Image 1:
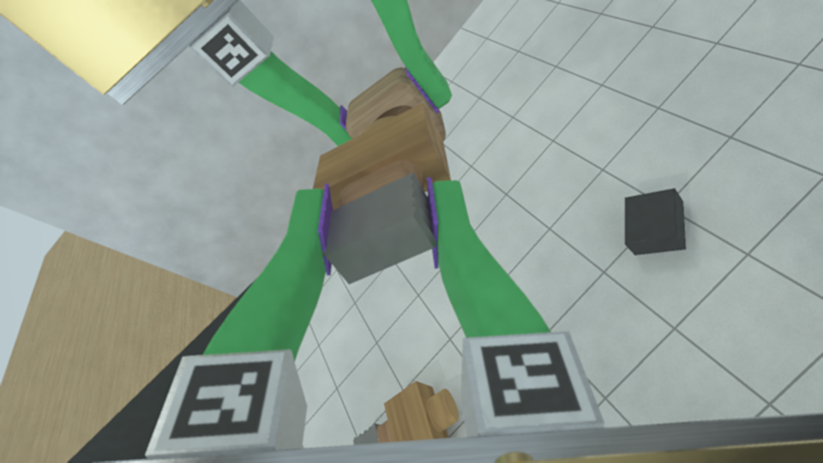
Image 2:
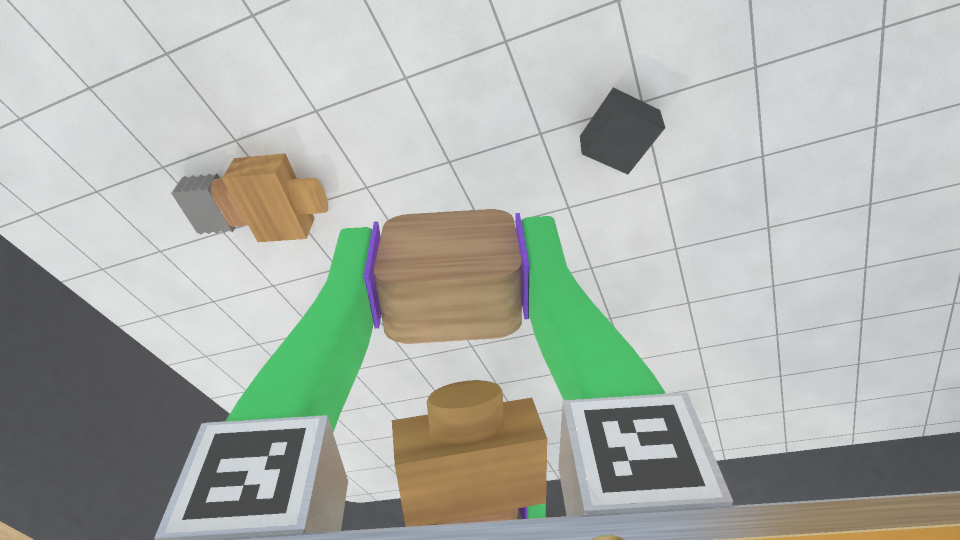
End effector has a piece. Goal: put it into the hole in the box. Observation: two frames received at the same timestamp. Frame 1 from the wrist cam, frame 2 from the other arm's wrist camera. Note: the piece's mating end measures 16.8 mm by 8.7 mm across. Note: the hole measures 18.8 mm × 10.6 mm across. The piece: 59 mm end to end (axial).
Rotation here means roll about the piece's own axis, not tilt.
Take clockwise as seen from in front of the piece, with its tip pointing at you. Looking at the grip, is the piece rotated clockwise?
Yes
